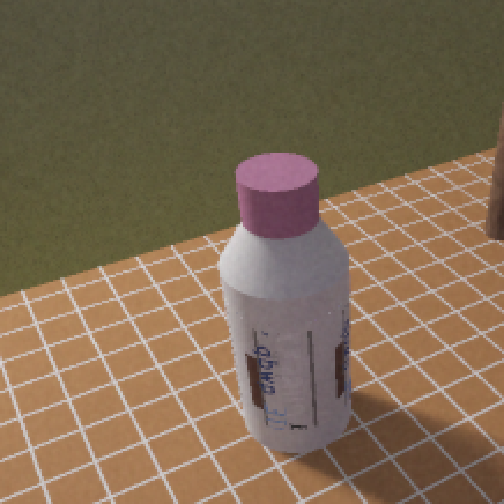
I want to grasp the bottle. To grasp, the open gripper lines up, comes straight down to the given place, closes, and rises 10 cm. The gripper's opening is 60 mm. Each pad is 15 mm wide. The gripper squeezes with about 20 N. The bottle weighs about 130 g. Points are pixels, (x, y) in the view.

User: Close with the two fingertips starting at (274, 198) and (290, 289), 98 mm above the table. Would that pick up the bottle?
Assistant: Yes.
